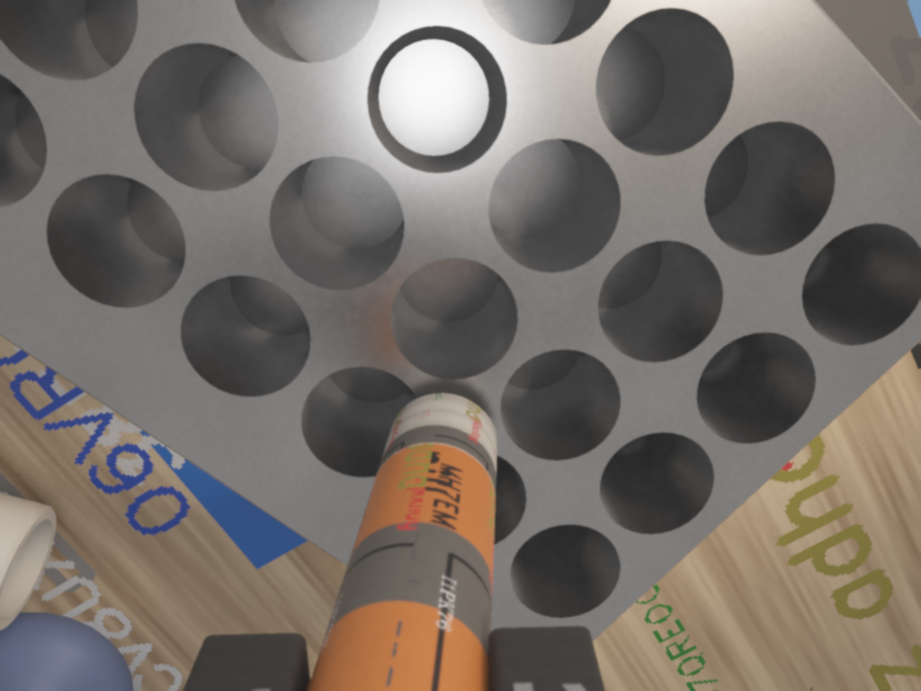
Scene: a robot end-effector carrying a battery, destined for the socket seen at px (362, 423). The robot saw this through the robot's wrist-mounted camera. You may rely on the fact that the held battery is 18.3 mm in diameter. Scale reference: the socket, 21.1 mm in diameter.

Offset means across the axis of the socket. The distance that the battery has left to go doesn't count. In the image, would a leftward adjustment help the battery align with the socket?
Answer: Yes
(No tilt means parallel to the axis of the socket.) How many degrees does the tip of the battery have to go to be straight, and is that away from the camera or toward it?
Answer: 2°, away from the camera
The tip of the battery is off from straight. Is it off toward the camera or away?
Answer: toward
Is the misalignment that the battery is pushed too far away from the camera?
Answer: Yes
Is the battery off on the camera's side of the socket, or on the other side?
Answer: the other side
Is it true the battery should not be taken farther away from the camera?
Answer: Yes
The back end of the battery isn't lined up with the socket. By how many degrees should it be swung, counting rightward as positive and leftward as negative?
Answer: +6°
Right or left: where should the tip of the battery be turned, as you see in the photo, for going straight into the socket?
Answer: left
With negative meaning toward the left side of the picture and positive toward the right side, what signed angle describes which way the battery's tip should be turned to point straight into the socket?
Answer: -6°
